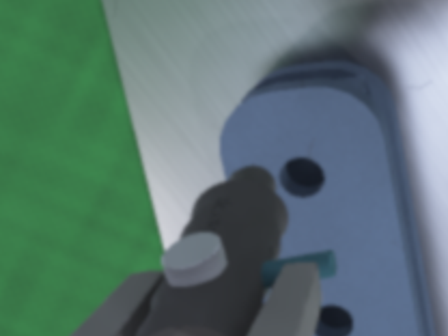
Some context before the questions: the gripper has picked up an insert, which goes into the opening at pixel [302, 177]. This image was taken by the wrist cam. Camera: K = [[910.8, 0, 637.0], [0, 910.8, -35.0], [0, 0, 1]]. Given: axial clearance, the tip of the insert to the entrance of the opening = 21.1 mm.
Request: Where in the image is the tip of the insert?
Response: [253, 181]

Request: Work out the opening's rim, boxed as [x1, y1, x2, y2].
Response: [279, 157, 324, 197]

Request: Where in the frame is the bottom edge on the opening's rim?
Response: [304, 197]

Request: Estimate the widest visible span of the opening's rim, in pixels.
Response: 46

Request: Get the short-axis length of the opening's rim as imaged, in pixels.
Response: 40

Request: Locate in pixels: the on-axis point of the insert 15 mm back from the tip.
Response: [227, 255]

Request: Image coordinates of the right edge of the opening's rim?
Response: [324, 176]

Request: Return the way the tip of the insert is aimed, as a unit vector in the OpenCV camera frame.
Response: [-0.18, -0.36, 0.92]

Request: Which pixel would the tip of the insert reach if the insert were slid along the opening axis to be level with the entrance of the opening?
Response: [298, 116]

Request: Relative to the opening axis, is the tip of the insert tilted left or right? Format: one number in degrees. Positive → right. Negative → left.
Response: -6

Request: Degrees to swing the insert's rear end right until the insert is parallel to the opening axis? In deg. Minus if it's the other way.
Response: -6

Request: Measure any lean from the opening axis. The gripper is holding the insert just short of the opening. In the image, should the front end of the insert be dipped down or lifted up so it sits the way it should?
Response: down

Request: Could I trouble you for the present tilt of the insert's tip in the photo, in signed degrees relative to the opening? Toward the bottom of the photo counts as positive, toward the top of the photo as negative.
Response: -7°

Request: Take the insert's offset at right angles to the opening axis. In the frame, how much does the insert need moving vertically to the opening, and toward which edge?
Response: 10.3 mm, toward the bottom edge

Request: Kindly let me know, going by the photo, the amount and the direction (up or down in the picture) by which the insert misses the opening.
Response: Up, 10.3 mm
